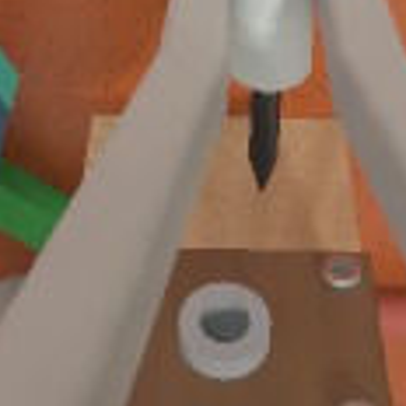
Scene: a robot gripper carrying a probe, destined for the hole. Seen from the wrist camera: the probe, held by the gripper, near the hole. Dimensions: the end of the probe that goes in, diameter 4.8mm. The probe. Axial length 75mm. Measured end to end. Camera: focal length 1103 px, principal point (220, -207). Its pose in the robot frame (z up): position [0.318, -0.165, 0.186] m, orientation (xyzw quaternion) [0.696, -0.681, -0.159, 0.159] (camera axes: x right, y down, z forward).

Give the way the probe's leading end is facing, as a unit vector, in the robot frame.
[-1.00, 0.00, 0.00]
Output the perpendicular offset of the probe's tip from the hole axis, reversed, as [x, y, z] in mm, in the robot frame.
[0.0, 6.0, 20.5]
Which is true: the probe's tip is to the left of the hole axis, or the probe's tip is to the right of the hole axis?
Right
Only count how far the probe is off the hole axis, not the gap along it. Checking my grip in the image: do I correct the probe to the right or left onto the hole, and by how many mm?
Left, 5.0 mm
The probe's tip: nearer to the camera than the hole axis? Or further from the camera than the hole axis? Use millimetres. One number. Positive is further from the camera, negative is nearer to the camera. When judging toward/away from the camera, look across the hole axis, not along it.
20.7
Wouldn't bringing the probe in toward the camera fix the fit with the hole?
Yes
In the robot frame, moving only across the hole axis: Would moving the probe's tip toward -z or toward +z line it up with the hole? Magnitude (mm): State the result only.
20.5 mm +z
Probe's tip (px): (261, 190)
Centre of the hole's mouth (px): (224, 320)
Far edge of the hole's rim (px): (226, 299)
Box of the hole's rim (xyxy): [199, 299, 249, 343]
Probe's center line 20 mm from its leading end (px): (266, 96)
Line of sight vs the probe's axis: 44°
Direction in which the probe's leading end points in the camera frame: [-0.02, 0.90, 0.44]
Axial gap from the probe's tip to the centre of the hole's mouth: 5.8 mm
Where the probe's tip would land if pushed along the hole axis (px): (260, 216)
